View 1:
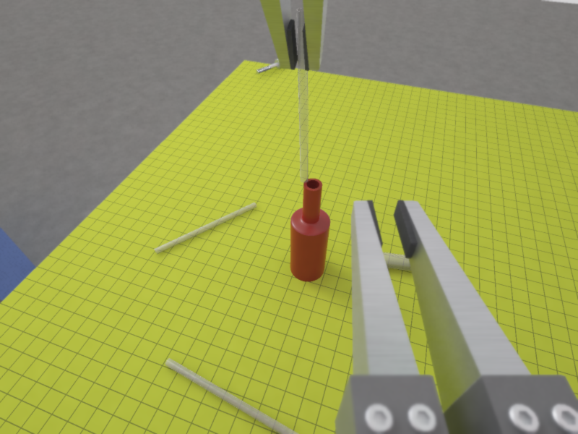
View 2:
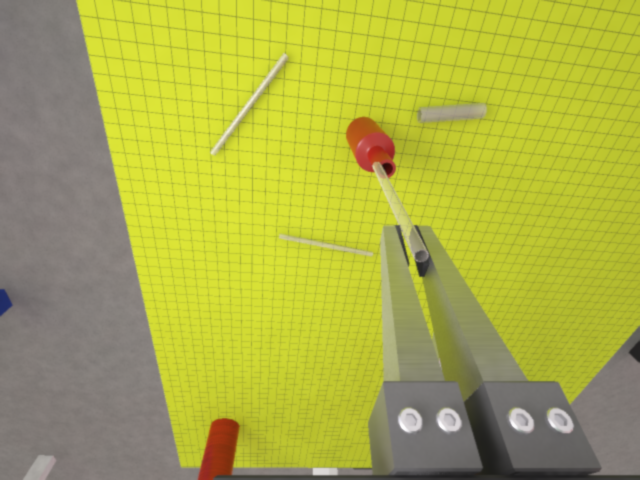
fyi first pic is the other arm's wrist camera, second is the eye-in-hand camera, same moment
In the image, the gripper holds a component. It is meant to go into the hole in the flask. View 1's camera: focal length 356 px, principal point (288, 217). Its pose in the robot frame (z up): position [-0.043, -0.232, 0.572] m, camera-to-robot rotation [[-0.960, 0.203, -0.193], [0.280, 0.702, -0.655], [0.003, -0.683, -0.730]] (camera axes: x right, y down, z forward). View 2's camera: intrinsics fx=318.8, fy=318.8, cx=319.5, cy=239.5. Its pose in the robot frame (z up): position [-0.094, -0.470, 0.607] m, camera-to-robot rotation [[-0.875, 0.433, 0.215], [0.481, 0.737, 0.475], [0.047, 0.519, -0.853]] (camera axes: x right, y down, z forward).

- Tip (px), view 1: (304, 180)
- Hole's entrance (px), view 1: (313, 184)
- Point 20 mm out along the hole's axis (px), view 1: (314, 159)
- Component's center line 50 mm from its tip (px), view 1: (303, 108)
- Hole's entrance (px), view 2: (386, 169)
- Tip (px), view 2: (376, 165)
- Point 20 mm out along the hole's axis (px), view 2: (394, 181)
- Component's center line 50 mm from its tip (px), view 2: (393, 198)
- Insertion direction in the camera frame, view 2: [-0.05, -0.52, 0.85]
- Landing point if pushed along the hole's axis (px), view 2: (376, 165)
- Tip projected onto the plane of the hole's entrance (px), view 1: (304, 180)

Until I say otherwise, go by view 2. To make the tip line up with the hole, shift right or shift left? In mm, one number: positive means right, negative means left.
6.1

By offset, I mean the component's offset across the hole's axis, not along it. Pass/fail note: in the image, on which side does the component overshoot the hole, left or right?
Left

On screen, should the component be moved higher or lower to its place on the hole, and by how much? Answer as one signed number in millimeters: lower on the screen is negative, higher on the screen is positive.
-2.3 mm

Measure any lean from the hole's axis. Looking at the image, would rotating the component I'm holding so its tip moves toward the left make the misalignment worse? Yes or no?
No

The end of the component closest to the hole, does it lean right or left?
It leans right.

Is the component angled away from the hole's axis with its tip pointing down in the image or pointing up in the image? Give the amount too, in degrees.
Down, 1°

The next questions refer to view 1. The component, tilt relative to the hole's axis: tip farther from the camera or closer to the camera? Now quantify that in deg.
Closer, 1°
